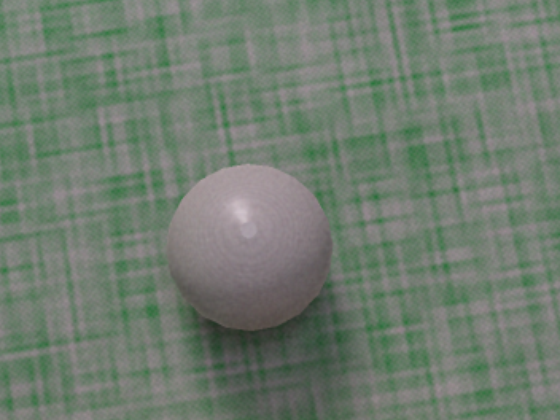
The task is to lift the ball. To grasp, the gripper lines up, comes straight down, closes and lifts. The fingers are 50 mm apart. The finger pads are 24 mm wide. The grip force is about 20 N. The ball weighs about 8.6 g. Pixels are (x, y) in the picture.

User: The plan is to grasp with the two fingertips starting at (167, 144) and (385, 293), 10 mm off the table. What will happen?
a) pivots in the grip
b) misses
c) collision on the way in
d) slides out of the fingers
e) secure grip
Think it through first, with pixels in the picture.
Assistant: Way in: clear.
The fingers overlap it by 20 mm from their tips.
Width at the pads: 30 mm
Once gripped, the pads press on it head-on.
Weight: about 8.6 g
Center of mass: (249, 247), 6 mm horizontally from the middle of where it's gripped
The pads can hold that.
Answer: e
